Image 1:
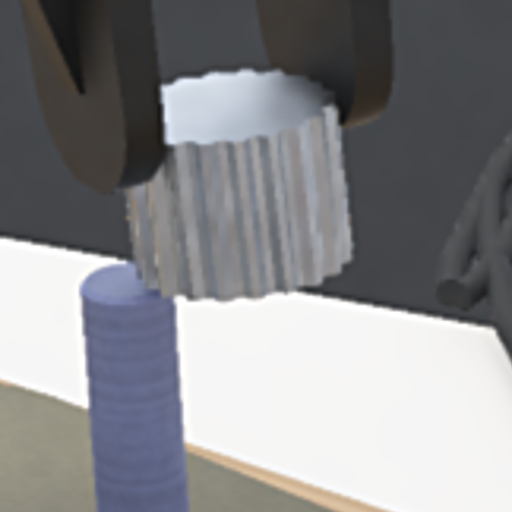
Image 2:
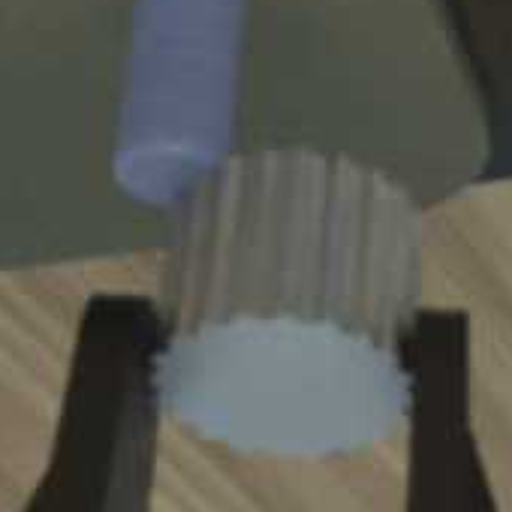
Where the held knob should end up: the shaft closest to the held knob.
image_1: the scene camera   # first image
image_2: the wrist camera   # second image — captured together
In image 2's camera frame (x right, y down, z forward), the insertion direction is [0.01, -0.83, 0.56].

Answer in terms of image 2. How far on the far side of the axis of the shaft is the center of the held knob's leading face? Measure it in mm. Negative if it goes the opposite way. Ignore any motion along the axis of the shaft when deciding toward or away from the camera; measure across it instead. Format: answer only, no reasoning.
3.2

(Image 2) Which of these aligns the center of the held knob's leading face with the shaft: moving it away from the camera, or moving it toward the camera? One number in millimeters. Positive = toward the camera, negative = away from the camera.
3.2

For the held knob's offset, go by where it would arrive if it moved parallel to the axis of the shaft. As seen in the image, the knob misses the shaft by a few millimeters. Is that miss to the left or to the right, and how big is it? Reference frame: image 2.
To the right, 8.8 mm

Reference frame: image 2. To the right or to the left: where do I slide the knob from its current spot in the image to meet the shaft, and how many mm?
To the left, 8.8 mm

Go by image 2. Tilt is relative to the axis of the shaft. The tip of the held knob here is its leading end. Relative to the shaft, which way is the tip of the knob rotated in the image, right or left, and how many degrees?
Right, 2 degrees

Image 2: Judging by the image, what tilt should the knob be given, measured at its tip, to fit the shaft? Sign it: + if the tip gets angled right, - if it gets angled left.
-2°

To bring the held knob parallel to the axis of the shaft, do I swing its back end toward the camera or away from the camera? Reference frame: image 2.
away

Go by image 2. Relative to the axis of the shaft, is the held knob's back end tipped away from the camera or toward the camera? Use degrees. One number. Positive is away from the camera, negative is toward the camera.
-5
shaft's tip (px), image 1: (126, 279)
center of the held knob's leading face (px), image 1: (244, 262)
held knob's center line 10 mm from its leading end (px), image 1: (230, 143)
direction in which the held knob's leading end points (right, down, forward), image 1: [0.07, 0.88, 0.47]
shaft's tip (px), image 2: (170, 179)
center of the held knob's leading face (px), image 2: (297, 226)
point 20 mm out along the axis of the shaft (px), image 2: (140, 454)
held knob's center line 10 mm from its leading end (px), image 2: (285, 349)
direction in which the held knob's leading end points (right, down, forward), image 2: [0.03, -0.78, 0.63]
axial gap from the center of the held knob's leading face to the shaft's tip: 0.9 mm
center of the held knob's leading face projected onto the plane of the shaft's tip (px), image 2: (298, 215)
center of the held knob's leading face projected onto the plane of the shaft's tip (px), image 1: (245, 272)

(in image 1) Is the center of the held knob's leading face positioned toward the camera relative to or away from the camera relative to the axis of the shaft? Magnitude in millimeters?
0.1 mm away

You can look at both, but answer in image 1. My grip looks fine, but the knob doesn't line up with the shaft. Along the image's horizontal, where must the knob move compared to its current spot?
To the left of it.

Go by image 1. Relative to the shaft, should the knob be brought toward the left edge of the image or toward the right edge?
It should be brought toward the left edge.
